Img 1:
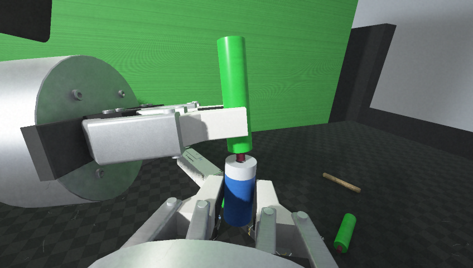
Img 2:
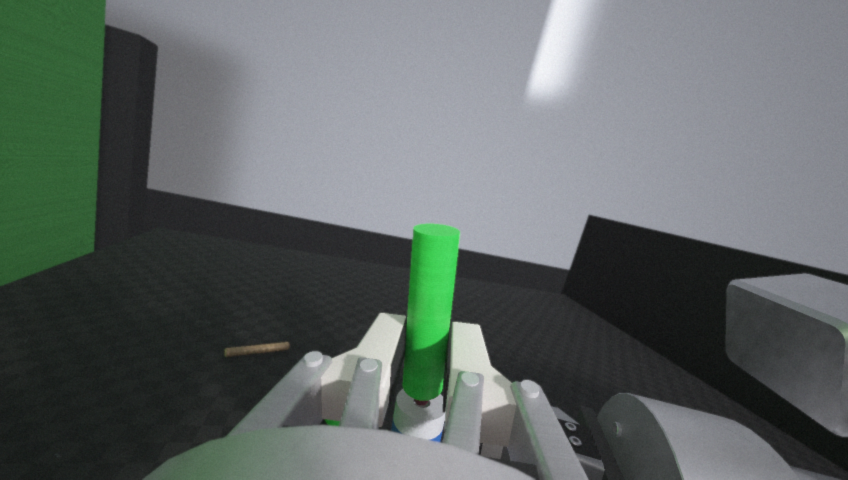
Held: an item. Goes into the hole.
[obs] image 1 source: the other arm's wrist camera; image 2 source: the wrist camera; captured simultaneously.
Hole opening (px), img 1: (241, 160)
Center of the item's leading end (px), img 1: (240, 159)
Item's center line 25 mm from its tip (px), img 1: (237, 119)
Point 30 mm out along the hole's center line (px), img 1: (244, 112)
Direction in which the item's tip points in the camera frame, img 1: [0.08, 0.97, 0.24]
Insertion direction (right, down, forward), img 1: [-0.05, 0.95, 0.31]
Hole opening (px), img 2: (421, 401)
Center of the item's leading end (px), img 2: (421, 400)
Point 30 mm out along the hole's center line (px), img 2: (435, 327)
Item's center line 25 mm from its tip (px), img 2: (426, 343)
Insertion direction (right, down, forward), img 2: [-0.16, 0.97, 0.17]
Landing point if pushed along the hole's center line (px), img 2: (420, 401)
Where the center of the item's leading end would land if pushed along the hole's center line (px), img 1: (240, 160)
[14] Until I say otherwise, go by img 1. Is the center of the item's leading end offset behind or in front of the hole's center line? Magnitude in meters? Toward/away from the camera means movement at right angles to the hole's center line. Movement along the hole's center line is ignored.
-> Behind, 0.0003 m
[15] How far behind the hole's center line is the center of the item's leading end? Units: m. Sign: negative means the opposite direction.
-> 0.0003
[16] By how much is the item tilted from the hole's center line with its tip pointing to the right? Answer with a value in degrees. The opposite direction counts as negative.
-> 8
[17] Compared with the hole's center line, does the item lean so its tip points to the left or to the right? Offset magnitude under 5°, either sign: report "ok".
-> Right
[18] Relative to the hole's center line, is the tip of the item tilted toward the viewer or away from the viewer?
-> Toward
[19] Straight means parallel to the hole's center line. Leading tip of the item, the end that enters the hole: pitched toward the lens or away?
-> Toward the lens
